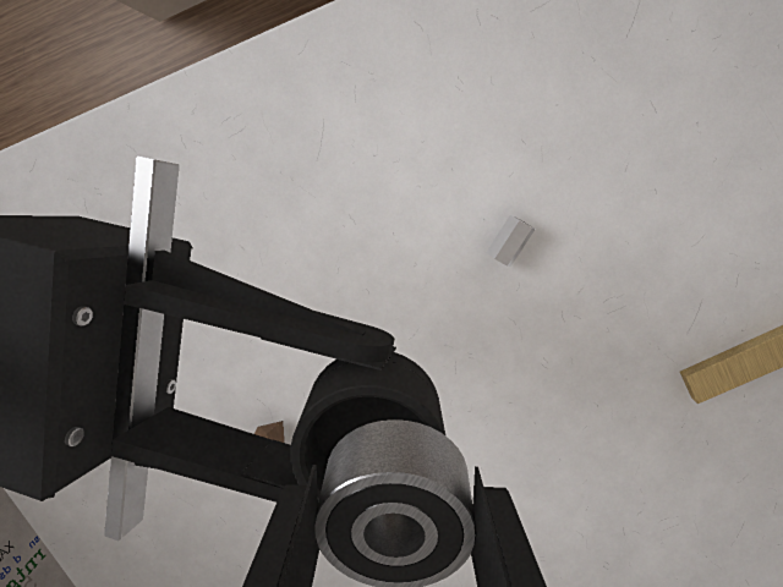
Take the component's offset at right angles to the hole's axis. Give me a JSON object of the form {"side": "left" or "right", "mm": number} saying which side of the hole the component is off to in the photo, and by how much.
{"side": "right", "mm": 6.6}

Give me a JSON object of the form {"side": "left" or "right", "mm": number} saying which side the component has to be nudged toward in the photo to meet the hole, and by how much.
{"side": "left", "mm": 6.6}

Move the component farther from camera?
Yes

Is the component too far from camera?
No

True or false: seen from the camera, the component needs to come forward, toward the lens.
False

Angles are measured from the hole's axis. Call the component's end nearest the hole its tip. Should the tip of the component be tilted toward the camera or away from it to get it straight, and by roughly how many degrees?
Away from the camera, 9°
